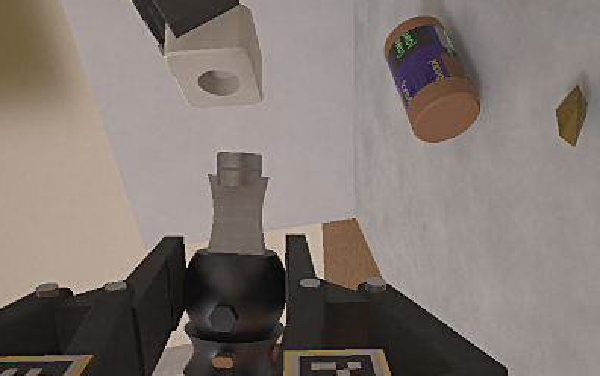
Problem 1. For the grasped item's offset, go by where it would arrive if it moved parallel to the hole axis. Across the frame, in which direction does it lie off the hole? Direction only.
right
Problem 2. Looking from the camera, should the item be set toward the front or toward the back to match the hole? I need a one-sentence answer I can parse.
It should be set toward the back.
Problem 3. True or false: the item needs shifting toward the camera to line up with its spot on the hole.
False
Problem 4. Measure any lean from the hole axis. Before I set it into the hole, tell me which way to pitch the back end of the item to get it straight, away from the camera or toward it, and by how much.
Toward the camera by 24°
